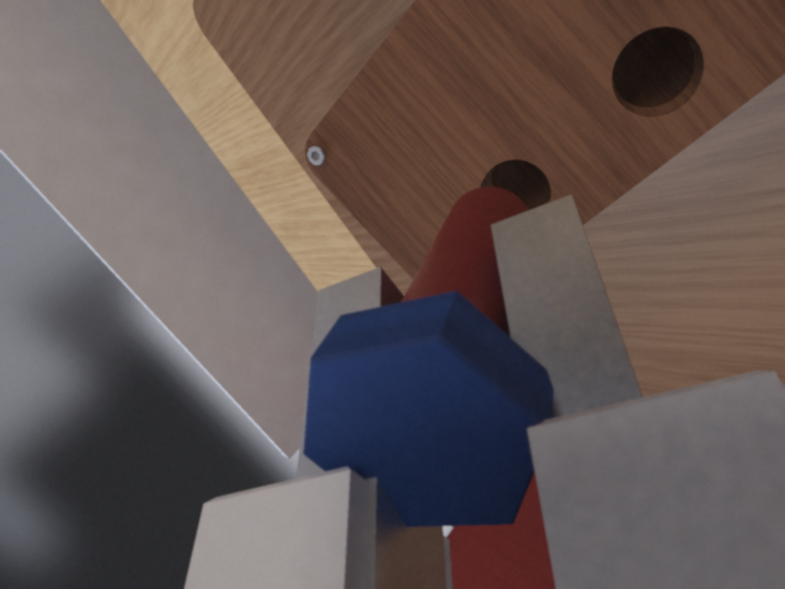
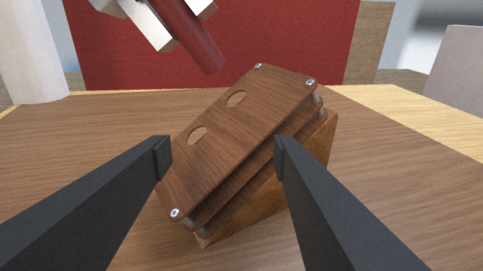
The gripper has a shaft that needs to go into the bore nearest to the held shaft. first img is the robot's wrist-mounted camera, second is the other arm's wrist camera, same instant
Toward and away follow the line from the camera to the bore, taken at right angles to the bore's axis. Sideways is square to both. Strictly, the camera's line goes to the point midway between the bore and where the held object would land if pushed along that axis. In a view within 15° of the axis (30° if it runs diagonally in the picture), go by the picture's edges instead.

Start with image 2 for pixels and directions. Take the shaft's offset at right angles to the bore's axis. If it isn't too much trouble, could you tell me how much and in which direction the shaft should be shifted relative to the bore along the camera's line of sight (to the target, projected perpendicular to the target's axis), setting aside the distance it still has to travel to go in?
1.2 mm away from the camera

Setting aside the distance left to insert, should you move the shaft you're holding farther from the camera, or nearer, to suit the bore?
Farther

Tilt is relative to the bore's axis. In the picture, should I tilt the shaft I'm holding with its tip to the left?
Yes

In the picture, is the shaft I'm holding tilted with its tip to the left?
No

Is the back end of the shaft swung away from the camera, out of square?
Yes

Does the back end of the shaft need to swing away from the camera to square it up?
No

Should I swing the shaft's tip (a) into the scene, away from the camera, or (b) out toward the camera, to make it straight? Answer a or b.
a
